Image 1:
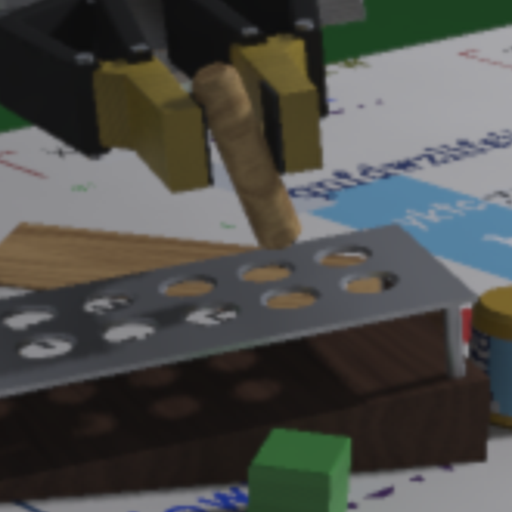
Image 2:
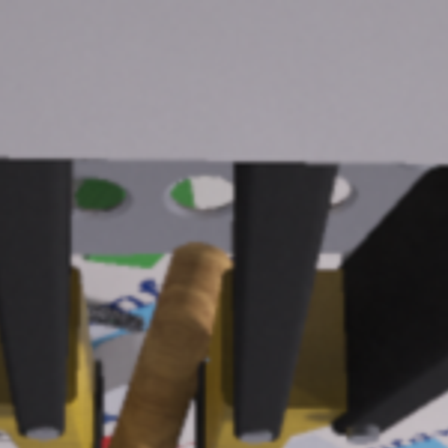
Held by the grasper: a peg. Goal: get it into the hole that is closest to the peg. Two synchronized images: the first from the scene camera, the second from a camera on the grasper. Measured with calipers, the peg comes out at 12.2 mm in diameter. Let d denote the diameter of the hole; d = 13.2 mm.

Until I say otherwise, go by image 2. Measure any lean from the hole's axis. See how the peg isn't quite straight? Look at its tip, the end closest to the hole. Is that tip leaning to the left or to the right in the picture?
Right

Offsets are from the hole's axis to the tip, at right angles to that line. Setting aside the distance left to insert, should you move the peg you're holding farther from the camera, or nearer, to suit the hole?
Farther

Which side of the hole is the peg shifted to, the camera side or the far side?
The camera side, 5.3 mm.

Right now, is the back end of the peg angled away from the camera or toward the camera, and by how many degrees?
Away from the camera, 8.2 degrees
